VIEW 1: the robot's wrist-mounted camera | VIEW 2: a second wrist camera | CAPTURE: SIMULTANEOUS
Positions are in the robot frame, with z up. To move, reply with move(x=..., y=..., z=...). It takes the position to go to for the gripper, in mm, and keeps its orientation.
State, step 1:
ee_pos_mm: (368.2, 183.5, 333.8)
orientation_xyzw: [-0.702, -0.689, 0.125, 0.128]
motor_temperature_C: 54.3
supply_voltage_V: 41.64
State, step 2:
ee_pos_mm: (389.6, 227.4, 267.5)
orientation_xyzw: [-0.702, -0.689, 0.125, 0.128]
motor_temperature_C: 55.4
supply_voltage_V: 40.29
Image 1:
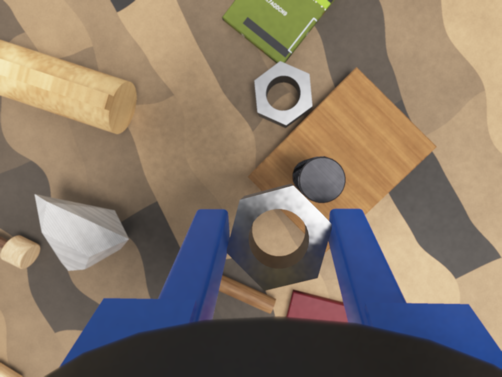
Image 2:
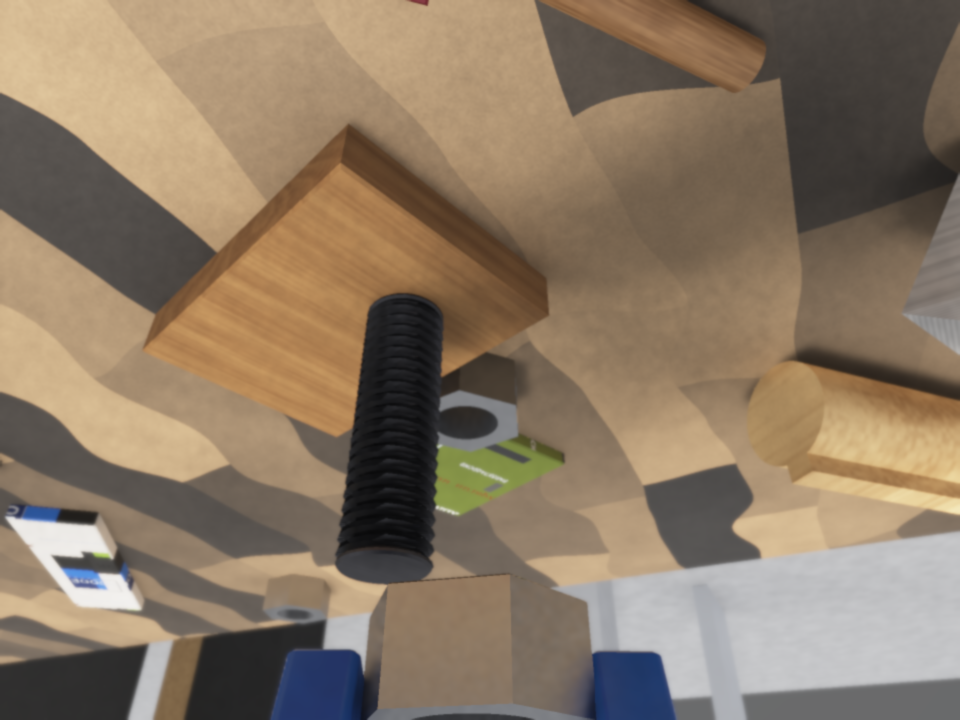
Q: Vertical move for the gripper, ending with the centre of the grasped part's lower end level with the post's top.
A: move(x=389.6, y=227.4, z=254.9)
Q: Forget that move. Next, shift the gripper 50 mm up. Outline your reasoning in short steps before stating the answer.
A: Now at (389.6, 227.4, 267.5)
Move by (0.0, 0.0, 50.0)
x: 389.6 + 0.0 = 389.6
y: 227.4 + 0.0 = 227.4
z: 267.5 + 50.0 = 317.5
Final answer: move(x=389.6, y=227.4, z=317.5)
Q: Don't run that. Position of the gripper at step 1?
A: (368.2, 183.5, 333.8)
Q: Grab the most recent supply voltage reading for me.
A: 40.29 V
